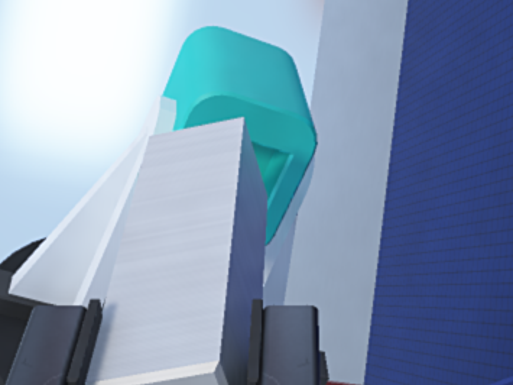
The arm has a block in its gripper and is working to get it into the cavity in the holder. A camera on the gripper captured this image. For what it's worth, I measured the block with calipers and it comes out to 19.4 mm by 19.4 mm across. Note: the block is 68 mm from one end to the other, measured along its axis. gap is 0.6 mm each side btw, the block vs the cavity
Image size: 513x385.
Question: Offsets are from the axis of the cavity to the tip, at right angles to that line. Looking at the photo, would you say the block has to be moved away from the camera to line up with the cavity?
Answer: Yes
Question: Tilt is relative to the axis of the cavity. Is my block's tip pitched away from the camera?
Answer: No.
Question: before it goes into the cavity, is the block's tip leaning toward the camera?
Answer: yes
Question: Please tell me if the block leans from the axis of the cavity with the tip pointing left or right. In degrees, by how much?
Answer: Right, 7.5 degrees
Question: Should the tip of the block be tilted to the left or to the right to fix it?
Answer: The tip should be tilted to the left.
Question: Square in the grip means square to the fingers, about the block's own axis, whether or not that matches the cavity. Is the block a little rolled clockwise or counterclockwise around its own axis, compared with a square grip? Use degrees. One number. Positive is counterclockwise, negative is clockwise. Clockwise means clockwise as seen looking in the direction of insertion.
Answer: 12.9
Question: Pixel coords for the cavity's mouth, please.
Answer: (229,180)
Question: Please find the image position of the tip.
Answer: (209,164)
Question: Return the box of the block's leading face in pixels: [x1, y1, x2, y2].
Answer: [155, 119, 262, 206]
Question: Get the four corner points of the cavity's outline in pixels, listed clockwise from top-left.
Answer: (202,128), (290,155), (254,230), (169,205)
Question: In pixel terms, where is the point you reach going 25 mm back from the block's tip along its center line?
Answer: (198,239)
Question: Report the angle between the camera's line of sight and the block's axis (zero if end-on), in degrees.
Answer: 33.0 degrees
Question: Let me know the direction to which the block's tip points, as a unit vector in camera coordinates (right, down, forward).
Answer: [0.00, -0.50, 0.87]
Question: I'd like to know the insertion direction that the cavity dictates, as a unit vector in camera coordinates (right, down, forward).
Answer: [-0.13, -0.46, 0.88]
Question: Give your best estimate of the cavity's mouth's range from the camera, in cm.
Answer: 20.9 cm
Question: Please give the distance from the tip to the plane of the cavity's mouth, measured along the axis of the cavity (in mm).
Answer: 12.5 mm
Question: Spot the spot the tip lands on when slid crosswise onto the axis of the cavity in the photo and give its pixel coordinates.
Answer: (233,211)
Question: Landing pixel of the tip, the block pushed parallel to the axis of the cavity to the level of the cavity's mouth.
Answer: (207,135)
